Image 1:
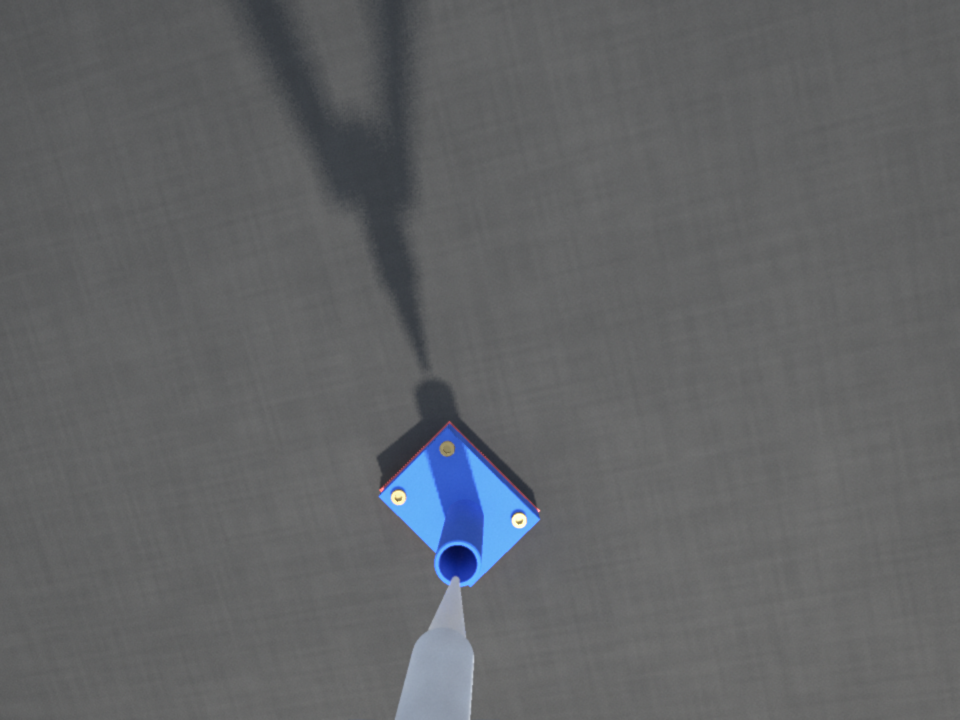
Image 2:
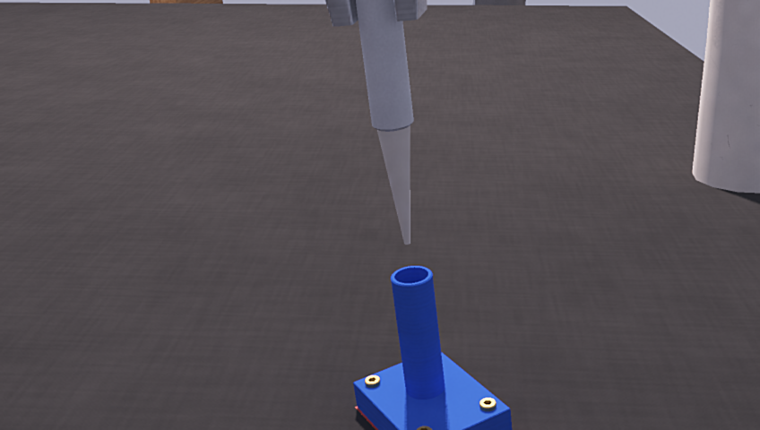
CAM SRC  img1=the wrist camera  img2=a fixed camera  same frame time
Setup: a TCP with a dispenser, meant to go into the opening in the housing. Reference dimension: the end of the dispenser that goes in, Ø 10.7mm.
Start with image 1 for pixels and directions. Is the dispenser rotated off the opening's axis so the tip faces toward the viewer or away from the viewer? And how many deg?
0.1° away
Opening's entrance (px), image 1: [457, 563]
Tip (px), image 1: [455, 580]
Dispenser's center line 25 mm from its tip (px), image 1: [449, 620]
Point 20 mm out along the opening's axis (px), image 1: [453, 591]
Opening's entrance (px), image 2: [411, 275]
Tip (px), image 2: [407, 243]
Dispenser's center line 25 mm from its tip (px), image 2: [399, 174]
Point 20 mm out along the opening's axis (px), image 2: [404, 222]
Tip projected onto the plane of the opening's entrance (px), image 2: [411, 275]
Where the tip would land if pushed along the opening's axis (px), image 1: [458, 564]
